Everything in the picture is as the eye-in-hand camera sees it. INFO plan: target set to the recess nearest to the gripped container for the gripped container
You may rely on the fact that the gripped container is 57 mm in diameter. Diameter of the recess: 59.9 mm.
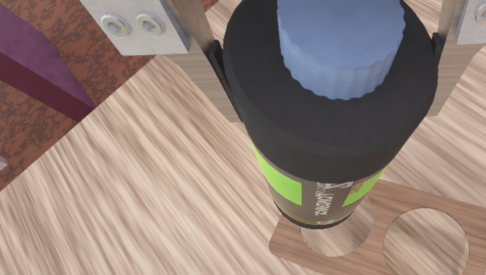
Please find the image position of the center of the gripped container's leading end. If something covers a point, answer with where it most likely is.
(317, 185)
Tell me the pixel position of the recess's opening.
(335, 218)
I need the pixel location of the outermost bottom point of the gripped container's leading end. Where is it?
(315, 226)
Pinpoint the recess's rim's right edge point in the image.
(373, 215)
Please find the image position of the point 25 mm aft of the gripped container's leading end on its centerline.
(318, 172)
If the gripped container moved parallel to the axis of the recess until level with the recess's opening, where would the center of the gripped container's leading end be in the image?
(336, 208)
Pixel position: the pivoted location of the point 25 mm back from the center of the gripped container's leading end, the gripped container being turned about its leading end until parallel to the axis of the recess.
(302, 169)
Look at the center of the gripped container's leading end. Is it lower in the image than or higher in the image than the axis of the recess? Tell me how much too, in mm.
7.6 mm higher
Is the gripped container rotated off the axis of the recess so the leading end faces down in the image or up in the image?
Up
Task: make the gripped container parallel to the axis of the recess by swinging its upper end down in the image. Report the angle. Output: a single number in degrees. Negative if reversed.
-5.1
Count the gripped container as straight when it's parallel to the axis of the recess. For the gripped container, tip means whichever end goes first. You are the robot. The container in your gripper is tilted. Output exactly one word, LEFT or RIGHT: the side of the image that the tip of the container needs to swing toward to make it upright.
RIGHT
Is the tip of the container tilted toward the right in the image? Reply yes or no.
no
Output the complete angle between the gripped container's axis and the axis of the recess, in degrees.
21.6
